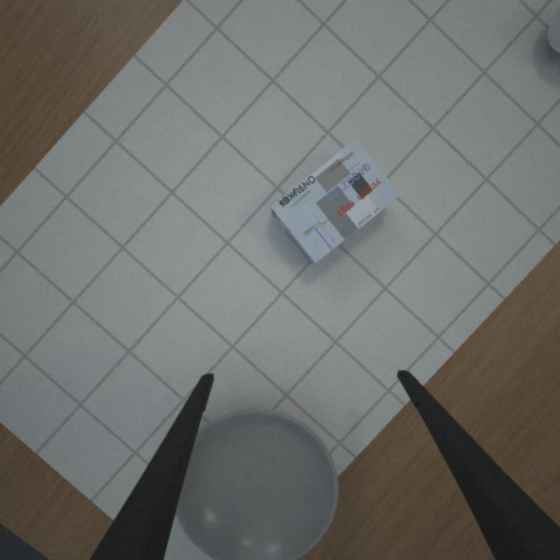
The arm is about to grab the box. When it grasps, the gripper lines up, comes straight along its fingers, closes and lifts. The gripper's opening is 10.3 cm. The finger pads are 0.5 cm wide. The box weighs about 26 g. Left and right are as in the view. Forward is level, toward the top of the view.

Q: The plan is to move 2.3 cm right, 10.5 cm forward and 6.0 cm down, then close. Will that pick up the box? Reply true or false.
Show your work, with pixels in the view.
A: Open fingertips: (260, 210) and (395, 208)
Their height above the table: 1.0 cm
Way in: clear.
The fingers overlap it by 1.8 cm from their tips.
Width at the pads: 8.6 cm
Once gripped, the pads press on it about 15° from head-on.
Weight: about 26 g
Center of mass: (332, 205)
The pads can hold that.
Answer: true

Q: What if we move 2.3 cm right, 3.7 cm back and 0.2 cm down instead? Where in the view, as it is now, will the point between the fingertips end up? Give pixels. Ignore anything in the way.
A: (346, 437)

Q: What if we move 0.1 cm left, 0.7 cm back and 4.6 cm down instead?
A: (298, 360)

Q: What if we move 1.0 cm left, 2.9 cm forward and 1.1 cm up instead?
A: (289, 328)

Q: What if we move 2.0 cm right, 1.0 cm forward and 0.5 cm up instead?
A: (344, 359)

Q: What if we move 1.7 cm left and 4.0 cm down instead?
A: (276, 353)

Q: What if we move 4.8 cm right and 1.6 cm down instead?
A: (381, 364)

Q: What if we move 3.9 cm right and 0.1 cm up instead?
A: (376, 375)

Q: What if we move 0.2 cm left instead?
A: (301, 374)
